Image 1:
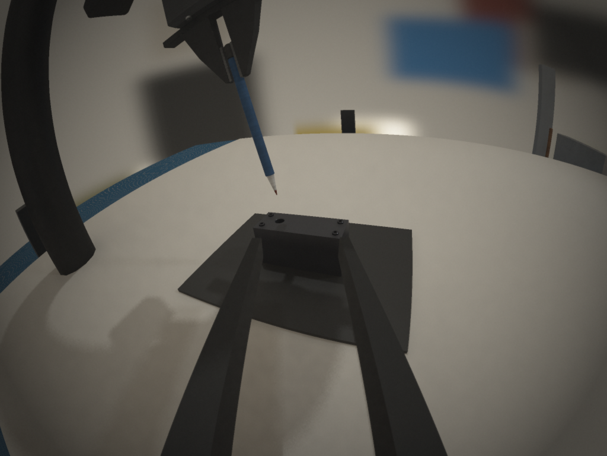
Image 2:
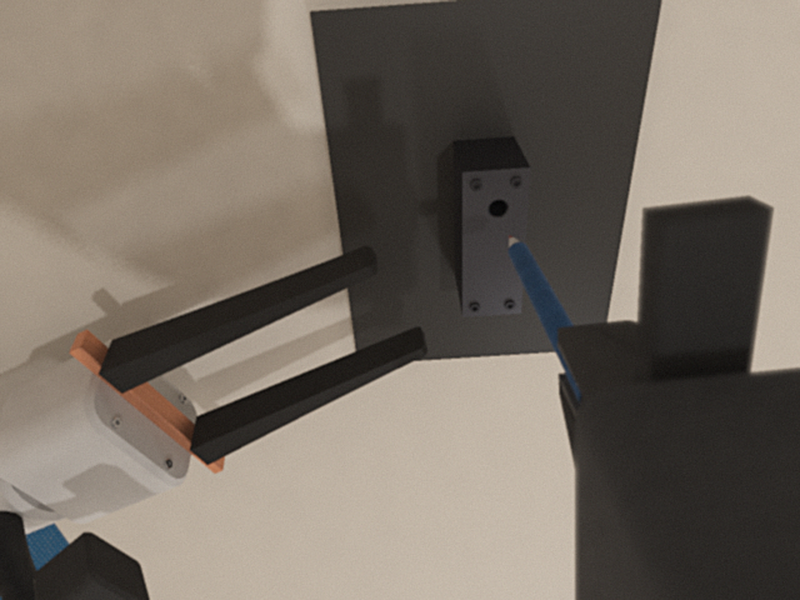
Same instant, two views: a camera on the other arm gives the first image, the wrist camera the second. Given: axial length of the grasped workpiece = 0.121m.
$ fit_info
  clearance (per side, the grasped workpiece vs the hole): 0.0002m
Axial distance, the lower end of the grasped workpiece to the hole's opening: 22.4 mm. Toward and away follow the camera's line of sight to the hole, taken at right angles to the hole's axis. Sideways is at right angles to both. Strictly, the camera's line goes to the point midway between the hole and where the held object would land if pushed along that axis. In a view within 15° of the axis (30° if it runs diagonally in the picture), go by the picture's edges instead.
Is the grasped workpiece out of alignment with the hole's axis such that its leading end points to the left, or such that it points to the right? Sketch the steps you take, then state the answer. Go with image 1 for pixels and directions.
Leading end at [276, 194]
50 mm back along its center line: [256, 132]
If it were straight, that would be at [267, 130]
The difference has a component of 11.5 px to the left
At about 1.41 px/mm, that's 11.5 / 1.41 = 8.2 mm
Its tail end leans asin(8.2 / 50) = 9° that way, so its leading end points to the right
So: Right
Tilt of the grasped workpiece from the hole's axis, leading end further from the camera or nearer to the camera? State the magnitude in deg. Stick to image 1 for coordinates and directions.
Nearer, 5°
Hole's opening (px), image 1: [279, 220]
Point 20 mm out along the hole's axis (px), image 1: [276, 198]
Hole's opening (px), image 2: [498, 208]
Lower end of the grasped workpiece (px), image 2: [510, 236]
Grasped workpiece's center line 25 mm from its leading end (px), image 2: [522, 259]
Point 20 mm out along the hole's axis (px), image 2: [506, 232]
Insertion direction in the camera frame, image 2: [-0.03, -0.57, 0.82]
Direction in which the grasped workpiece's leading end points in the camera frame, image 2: [0.00, -0.41, 0.91]
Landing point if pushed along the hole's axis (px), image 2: [500, 210]
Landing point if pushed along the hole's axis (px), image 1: [280, 220]
